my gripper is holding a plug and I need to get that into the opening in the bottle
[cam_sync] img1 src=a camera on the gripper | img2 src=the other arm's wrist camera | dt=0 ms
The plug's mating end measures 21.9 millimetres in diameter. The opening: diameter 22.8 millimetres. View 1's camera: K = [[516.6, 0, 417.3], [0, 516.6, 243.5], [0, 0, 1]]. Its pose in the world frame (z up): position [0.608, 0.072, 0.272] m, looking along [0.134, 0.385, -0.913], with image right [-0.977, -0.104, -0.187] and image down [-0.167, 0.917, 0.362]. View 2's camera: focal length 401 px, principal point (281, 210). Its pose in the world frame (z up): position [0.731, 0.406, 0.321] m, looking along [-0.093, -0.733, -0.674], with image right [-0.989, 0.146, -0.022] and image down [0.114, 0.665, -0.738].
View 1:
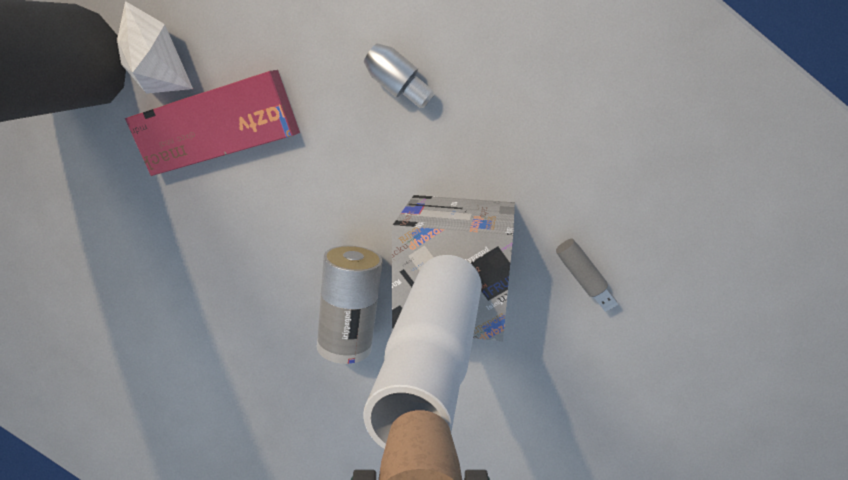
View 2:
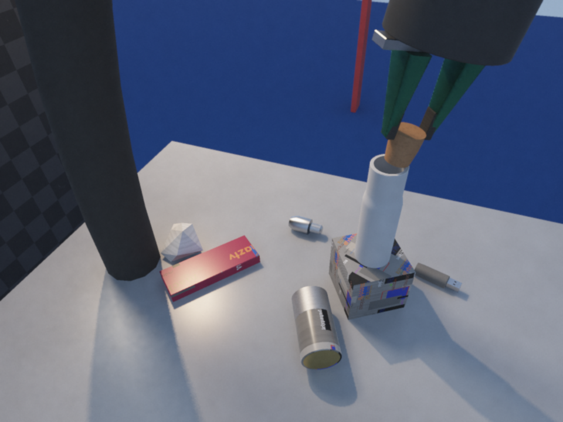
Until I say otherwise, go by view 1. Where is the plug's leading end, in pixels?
(420, 435)

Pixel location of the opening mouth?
(406, 423)

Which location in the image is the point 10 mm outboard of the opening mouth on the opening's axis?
(399, 447)

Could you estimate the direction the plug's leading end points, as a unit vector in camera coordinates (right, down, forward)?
[0.00, -0.38, 0.93]

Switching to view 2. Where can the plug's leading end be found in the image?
(397, 160)

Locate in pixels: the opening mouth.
(389, 164)

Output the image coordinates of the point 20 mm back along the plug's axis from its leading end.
(407, 136)

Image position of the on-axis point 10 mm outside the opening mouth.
(391, 153)

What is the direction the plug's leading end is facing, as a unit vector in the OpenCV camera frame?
[-0.16, 0.75, 0.64]

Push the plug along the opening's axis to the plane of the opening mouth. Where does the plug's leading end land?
(396, 164)

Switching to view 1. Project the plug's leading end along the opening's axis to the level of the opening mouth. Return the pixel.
(422, 427)

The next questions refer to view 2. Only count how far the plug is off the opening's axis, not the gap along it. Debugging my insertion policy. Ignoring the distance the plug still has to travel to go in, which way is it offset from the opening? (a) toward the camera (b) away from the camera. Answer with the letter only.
b

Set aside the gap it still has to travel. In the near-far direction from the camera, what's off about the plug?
It's too far from the camera.

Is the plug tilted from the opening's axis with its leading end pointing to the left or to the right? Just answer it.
left

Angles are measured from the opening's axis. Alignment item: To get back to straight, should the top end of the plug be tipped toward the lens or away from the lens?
The top end should be tipped 5° toward the lens.

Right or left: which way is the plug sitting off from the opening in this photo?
right

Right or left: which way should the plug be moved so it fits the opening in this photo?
left

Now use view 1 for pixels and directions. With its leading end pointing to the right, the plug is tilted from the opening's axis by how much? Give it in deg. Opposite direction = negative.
-11
